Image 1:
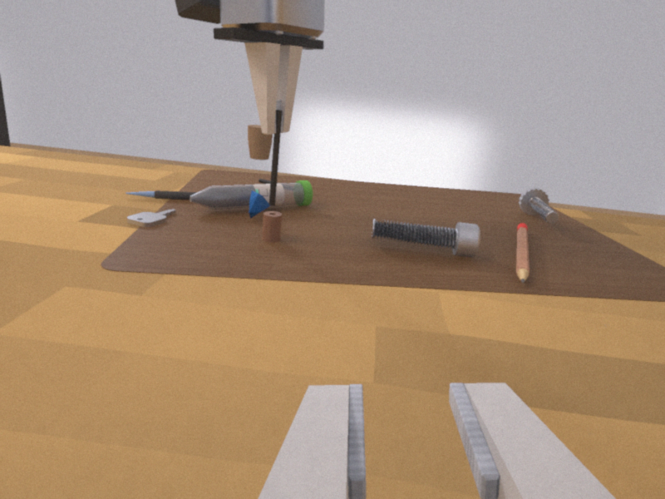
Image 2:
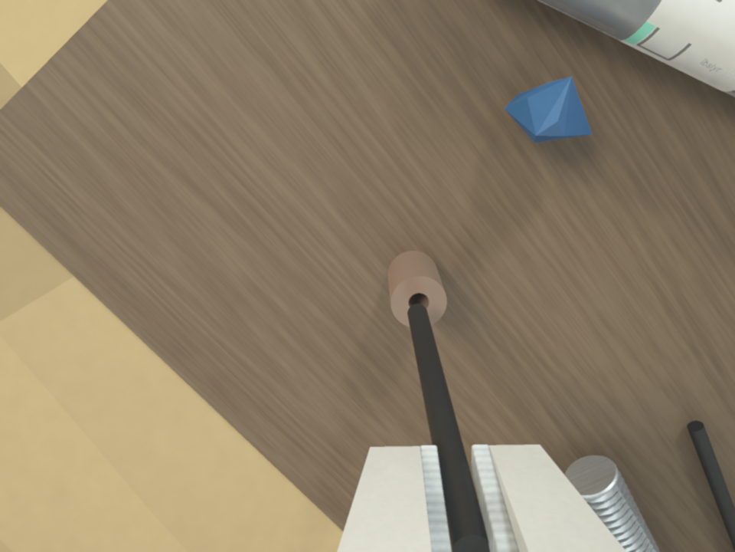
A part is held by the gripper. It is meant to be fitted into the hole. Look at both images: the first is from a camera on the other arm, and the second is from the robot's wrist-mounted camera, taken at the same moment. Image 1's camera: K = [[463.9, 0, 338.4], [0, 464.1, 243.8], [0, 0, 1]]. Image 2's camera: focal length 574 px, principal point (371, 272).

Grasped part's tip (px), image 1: (272, 204)
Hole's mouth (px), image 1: (272, 213)
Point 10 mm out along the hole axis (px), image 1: (273, 200)
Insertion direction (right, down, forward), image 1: [-0.09, 0.94, 0.33]
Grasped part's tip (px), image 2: (417, 313)
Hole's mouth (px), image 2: (418, 302)
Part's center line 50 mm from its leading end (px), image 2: (450, 459)
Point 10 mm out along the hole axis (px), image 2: (422, 320)
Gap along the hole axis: 7 mm
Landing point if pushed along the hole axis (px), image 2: (415, 301)
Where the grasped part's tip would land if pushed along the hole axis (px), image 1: (271, 214)
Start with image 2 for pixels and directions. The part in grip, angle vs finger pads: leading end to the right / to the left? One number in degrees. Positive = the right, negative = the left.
-3
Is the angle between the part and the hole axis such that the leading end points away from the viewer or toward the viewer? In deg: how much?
Toward, 1°
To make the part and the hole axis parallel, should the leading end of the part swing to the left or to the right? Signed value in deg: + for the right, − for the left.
1
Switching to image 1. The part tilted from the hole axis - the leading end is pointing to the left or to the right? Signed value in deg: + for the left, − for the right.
1
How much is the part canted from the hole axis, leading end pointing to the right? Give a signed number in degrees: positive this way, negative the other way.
-1
